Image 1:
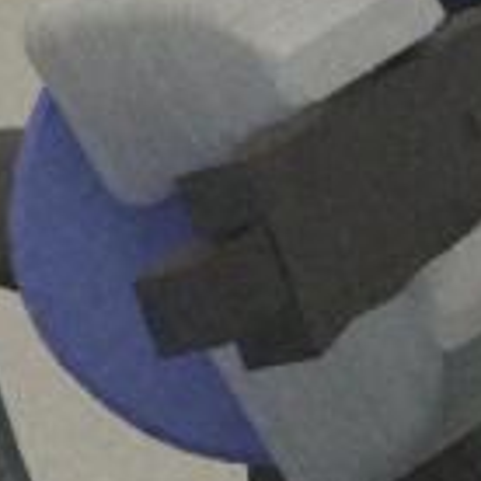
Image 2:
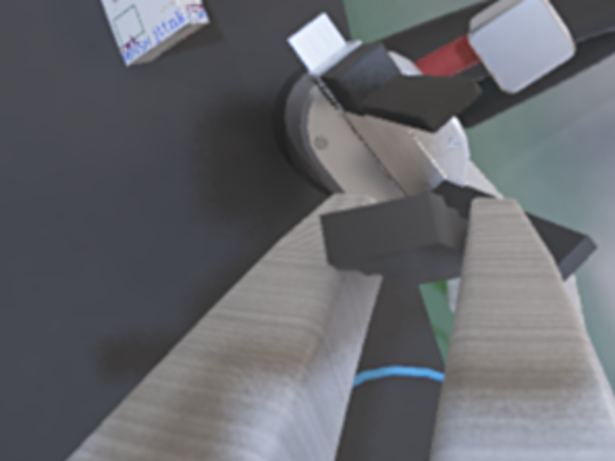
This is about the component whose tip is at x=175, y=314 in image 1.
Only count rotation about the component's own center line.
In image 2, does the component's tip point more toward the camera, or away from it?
away
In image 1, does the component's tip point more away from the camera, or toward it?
toward
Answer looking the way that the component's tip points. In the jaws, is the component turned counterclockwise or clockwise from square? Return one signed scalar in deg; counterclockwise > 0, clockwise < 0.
13.5
